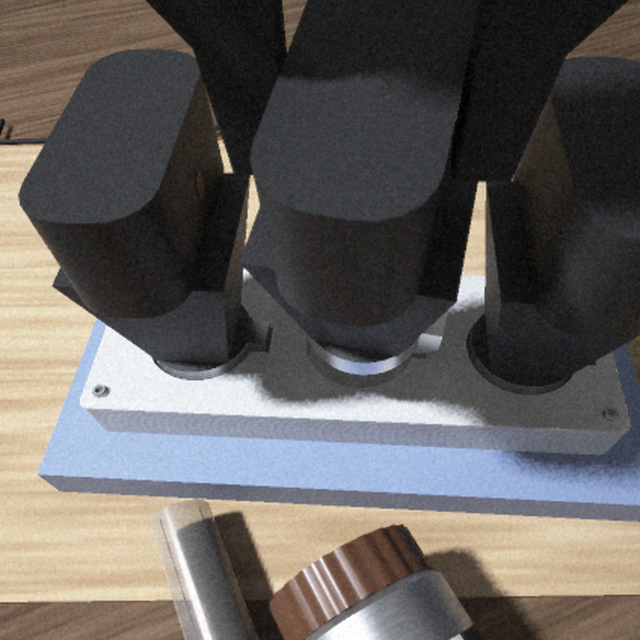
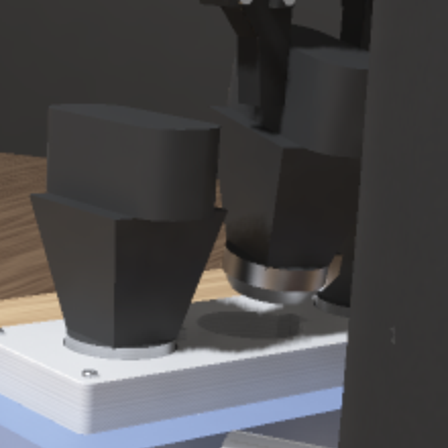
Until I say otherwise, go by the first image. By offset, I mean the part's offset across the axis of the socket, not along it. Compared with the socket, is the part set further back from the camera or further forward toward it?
Further forward

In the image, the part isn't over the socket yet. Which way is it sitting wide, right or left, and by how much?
Right, 1 mm

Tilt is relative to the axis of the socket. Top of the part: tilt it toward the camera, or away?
Away

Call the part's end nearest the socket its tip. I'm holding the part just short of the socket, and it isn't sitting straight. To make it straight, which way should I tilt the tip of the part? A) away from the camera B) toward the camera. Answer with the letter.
B

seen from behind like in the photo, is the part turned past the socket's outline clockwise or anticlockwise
clockwise
